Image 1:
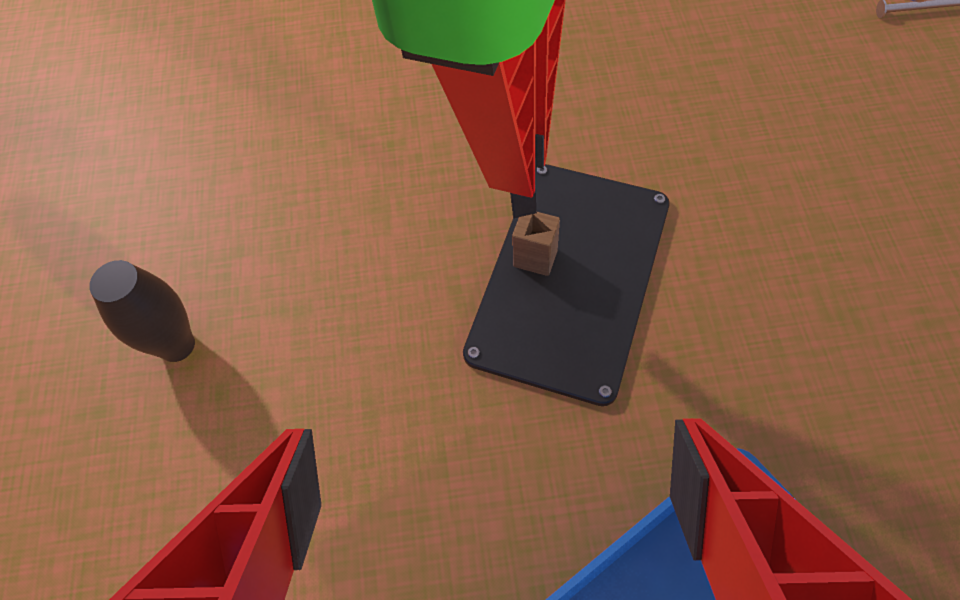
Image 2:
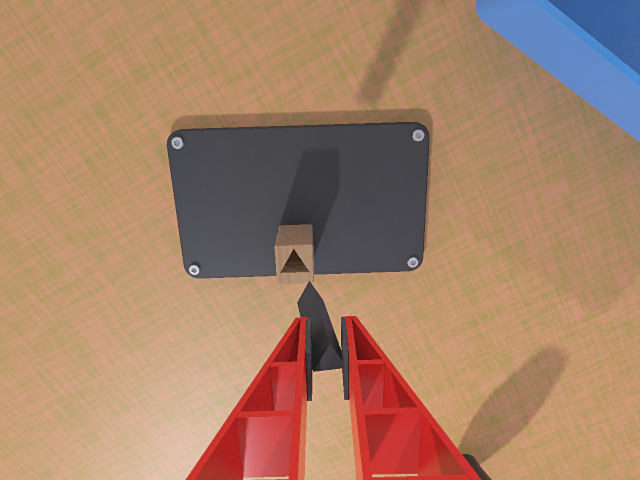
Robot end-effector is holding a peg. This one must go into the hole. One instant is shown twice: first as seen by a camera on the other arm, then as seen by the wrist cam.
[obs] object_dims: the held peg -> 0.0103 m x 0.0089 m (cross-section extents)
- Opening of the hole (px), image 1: (536, 226)
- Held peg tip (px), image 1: (523, 209)
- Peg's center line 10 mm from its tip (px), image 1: (522, 198)
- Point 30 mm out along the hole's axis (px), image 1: (537, 187)
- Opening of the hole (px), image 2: (294, 264)
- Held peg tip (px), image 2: (309, 294)
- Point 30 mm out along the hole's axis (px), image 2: (291, 296)
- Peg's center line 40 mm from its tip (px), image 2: (327, 352)
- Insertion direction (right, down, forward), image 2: [-0.02, -0.33, 0.94]
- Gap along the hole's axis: 21 mm
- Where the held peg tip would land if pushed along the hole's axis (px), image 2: (310, 272)
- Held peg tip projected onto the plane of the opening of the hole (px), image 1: (523, 235)

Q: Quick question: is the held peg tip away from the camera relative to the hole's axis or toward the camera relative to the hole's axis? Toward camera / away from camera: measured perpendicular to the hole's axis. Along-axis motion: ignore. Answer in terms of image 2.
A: Away

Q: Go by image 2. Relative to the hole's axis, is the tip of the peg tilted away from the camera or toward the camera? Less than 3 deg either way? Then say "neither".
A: neither

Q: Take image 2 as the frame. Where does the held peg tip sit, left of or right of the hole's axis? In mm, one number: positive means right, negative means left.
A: 7

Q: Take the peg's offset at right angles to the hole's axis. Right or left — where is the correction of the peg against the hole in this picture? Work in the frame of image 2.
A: Left

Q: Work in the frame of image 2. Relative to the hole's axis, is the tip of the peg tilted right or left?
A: Left

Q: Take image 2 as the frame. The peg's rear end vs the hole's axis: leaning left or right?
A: Right
